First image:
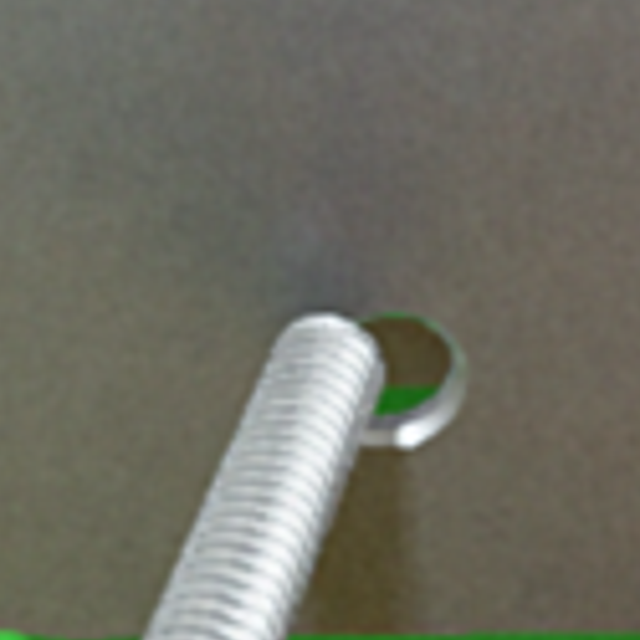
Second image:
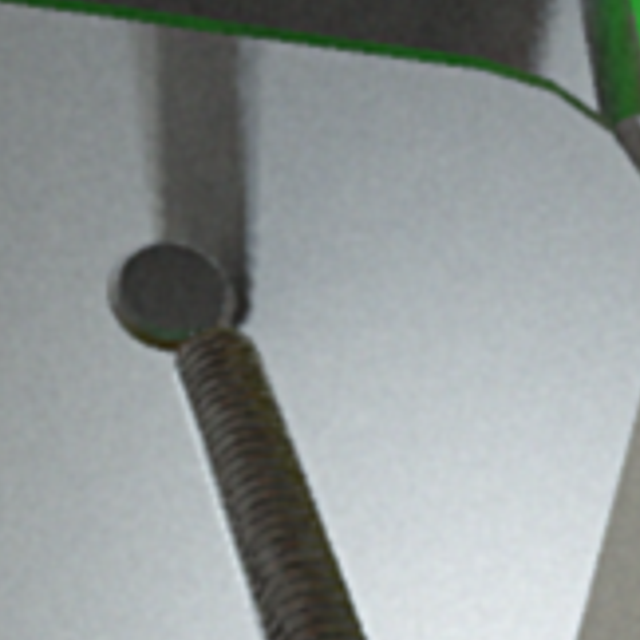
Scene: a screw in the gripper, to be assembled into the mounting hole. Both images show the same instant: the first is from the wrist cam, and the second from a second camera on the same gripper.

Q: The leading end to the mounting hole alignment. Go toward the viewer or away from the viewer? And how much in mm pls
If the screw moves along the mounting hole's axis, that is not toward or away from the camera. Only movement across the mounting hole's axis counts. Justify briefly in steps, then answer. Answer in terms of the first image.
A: The first image: leading end at (329, 364), mounting hole at (388, 381)
The second image: leading end at (216, 361), mounting hole at (170, 297)
Let g be the gap along the axis, d the offset away from the first image's camera, and s the offset to the right in the first image
s ≈ -4.0 mm
In the first image it looks -1.7 mm out along the axis: 0.57 g + 0.82 d + 0.02 s = -1.7
In the second image it looks 4.4 mm out along the axis: 0.51 g - 0.83 d + 0.23 s = 4.4
Solving: g = 3.4 mm, d = -4.3 mm
Final answer: Away, 4.3 mm
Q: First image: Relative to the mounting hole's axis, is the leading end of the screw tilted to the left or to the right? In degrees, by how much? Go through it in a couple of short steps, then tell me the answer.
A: Leading end at (329, 364)
20 mm back along its center line: (257, 539)
If it were straight, that would be at (345, 547)
The difference has a component of 87.3 px to the left
At about 16.06 px/mm, that's 87.3 / 16.06 = 5.4 mm
Its rear end leans asin(5.4 / 20) = 16° that way, so its leading end points to the right
Final answer: Right, 16 deg
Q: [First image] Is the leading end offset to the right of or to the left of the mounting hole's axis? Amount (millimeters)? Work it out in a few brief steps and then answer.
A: Leading end at (329, 364), mounting hole at (388, 381)
Gap along the axis ≈ 3.4 mm
Pushed straight in, it lands at (327, 336)
Its miss has a component of 56.6 px to the left
Scale that way ≈ 14.28 px/mm
Offset = 56.6 / 14.28 = 4.0 mm
Final answer: Left, 4.0 mm
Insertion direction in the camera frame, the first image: [-0.01, -0.72, 0.69]
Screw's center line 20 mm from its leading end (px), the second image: (264, 499)
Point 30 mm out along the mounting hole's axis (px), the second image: (129, 502)
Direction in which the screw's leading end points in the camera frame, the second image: [-0.28, -0.70, 0.65]
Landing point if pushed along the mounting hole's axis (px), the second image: (219, 341)
